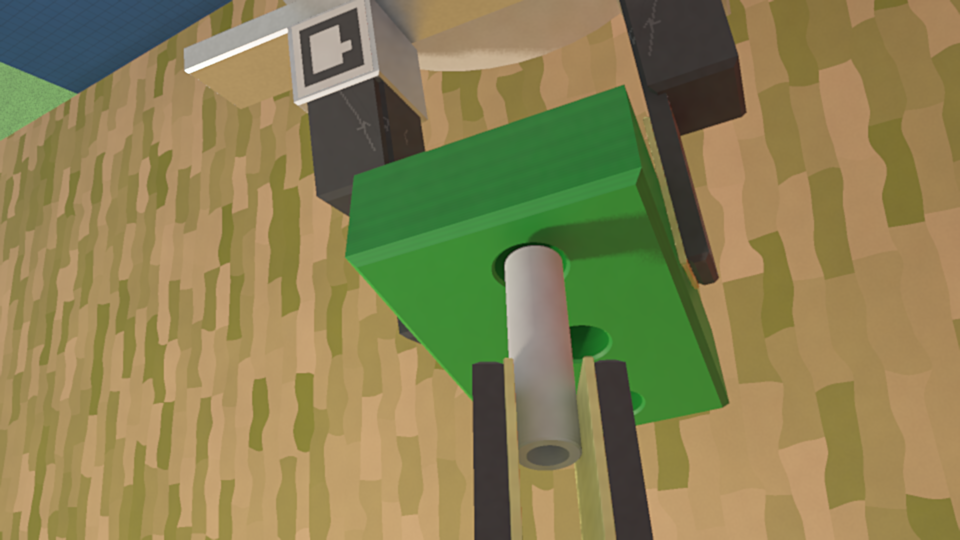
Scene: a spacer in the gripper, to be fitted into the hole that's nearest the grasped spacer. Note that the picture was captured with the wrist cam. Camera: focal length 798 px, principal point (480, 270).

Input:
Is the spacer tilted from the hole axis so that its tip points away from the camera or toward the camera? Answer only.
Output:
Away

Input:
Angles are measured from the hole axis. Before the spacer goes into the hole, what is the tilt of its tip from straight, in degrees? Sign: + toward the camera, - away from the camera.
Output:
-2°

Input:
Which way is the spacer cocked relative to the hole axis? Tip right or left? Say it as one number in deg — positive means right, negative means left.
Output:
0

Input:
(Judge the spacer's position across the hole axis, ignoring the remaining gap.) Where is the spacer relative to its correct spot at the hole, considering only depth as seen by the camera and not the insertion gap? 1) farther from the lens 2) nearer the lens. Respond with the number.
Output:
2

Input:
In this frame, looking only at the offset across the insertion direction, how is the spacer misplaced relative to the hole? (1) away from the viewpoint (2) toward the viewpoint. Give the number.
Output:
2

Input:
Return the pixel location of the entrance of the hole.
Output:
(530, 268)

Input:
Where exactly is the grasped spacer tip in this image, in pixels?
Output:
(533, 265)

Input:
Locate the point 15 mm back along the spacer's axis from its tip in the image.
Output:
(541, 365)

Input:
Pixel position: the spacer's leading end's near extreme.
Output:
(532, 246)

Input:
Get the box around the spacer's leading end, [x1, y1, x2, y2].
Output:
[505, 245, 562, 283]

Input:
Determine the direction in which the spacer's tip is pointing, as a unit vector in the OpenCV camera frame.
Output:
[-0.01, -0.76, 0.65]
